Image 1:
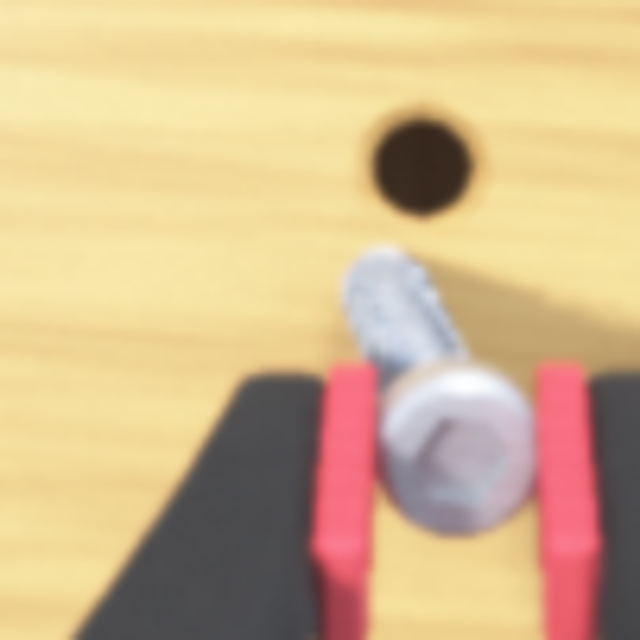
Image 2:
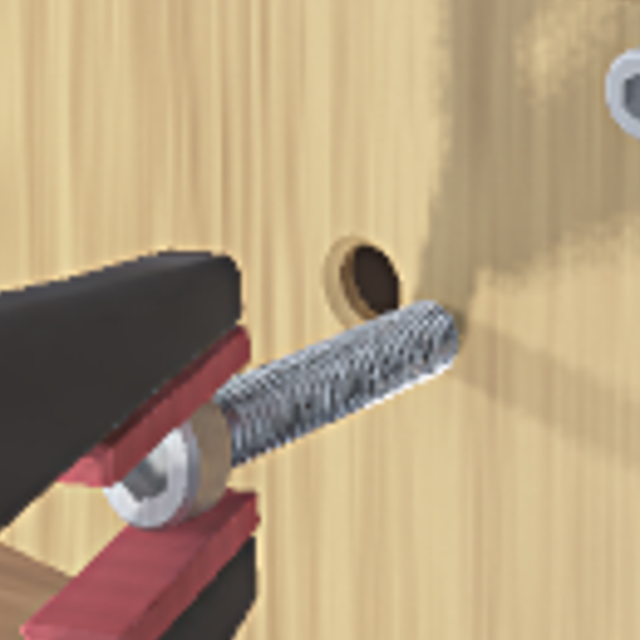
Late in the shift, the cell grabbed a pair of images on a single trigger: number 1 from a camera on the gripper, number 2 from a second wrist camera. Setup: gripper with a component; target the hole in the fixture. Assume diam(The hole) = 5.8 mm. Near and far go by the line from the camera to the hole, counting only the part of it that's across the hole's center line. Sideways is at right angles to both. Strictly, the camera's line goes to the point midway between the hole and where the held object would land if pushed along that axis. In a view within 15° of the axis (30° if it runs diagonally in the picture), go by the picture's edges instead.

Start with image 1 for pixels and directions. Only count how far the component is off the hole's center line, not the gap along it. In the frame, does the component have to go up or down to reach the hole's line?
It has to go up in the frame.

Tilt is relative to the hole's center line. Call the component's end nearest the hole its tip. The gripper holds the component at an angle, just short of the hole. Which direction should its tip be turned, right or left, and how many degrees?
Right, 8 degrees

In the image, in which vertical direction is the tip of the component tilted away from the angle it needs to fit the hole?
Up

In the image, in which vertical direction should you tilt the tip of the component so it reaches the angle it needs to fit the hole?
Down

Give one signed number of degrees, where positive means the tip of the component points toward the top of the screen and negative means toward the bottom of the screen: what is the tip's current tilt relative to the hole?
5

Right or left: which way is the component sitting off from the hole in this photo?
left

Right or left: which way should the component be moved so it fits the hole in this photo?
right

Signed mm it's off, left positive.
2.1 mm
